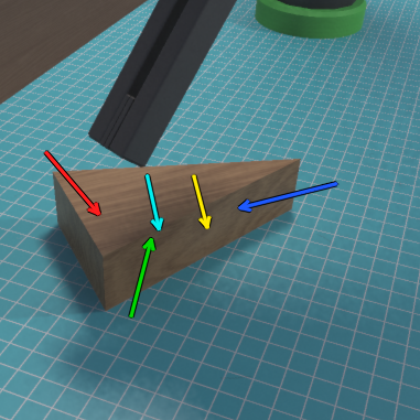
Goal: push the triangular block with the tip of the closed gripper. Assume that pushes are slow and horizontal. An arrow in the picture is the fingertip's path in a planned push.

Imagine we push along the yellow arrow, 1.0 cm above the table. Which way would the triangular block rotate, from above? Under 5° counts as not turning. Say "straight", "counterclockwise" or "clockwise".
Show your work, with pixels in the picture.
The push goes from (193, 176) to (207, 226).
In the picture, it goes mostly down.
The center of mass is at (156, 218). Projected to the push's height, it's at (156, 226).
The push's line passes right of the center of mass.
Pushing down, right of the center of mass, turns it clockwise.
Answer: clockwise
